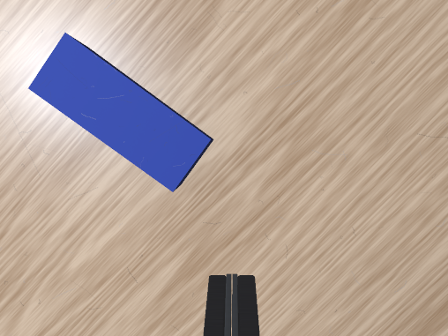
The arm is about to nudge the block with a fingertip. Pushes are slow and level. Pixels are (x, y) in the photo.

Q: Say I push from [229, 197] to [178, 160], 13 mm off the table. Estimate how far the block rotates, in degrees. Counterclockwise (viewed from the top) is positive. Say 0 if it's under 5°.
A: 0
